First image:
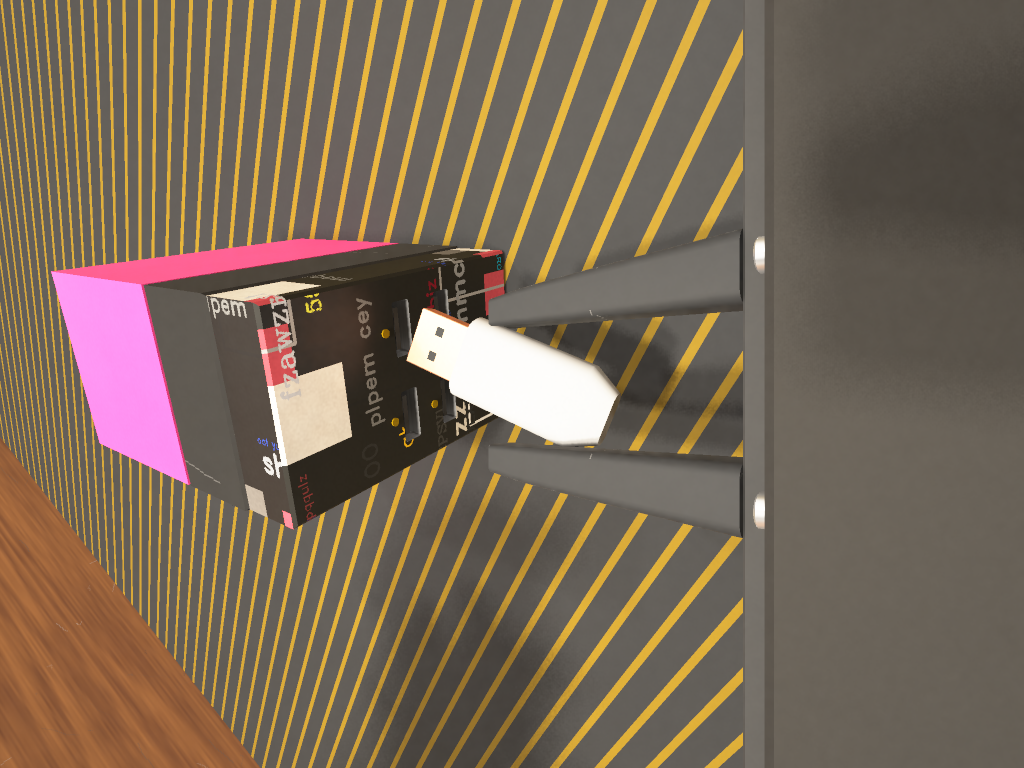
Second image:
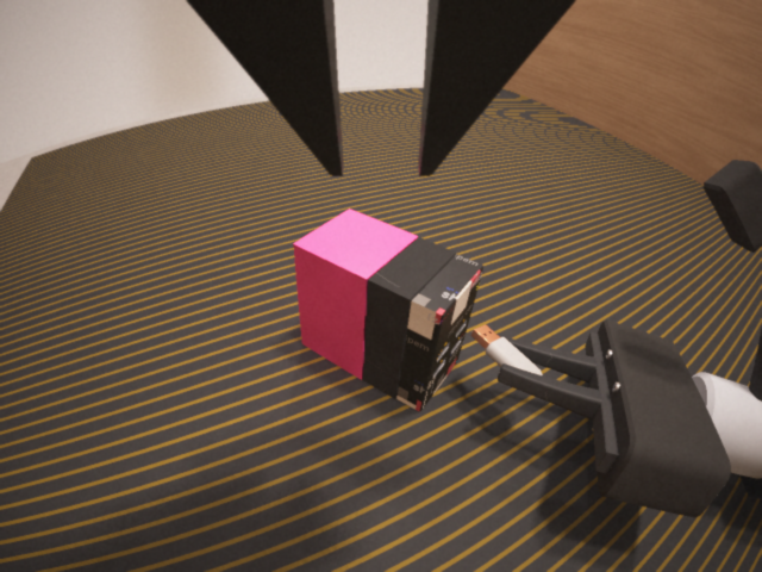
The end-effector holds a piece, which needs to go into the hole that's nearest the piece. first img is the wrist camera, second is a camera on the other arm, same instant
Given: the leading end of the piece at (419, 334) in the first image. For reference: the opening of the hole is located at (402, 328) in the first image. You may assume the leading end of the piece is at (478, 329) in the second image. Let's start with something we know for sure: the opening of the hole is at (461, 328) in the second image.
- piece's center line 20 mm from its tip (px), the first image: (498, 370)
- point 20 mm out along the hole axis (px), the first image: (471, 338)
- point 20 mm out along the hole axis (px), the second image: (494, 344)
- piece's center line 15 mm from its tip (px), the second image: (498, 348)
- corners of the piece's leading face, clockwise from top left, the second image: (474, 329), (485, 324), (481, 330), (470, 335)
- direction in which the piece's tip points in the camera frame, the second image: [-0.62, -0.60, 0.50]
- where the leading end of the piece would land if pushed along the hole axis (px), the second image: (463, 322)
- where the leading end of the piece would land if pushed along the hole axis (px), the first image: (390, 329)

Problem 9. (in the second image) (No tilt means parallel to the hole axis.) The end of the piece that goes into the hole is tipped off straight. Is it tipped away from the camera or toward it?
away

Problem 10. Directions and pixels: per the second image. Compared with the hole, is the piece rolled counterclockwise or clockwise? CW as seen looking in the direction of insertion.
clockwise

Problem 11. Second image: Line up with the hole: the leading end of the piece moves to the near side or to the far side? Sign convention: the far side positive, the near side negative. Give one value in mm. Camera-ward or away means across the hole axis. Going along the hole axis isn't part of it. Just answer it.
2.3

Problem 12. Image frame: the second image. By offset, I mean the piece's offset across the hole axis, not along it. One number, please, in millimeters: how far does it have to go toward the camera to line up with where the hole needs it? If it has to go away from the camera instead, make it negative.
-2.3 mm

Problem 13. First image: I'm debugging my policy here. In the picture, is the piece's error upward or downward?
Downward

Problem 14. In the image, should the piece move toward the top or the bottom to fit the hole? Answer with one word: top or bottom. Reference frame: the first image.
top
